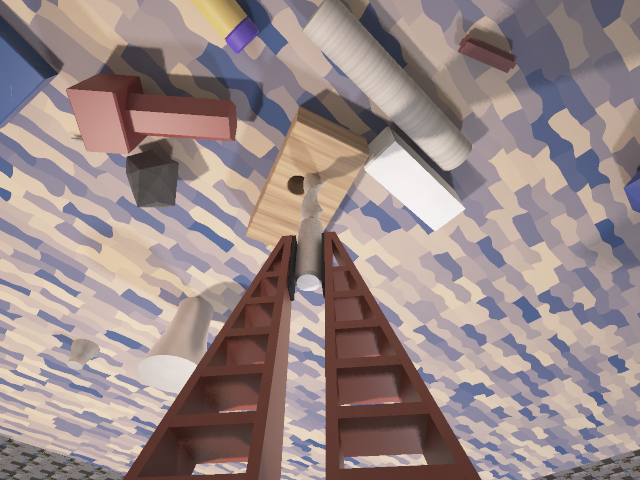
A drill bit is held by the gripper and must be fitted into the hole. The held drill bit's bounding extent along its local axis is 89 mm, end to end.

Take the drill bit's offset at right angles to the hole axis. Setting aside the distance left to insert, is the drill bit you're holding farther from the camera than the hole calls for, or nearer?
Nearer
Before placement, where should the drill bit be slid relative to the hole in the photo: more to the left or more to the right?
It should be slid more to the left.
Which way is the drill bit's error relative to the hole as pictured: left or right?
Right
